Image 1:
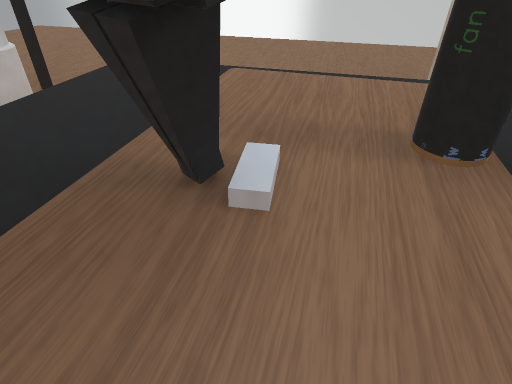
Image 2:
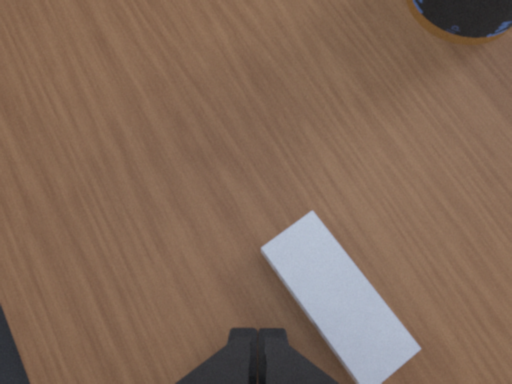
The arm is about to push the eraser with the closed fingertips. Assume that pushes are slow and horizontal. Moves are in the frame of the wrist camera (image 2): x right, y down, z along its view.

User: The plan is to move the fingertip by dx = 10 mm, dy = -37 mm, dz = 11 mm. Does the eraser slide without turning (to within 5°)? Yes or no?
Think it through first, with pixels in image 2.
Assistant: The push goes from [257, 357] to [283, 245].
In image 2, it goes mostly up.
The center of mass is at [334, 296].
The push's line passes left of the center of mass.
Pushing up, left of the center of mass, turns it clockwise.
Answer: No
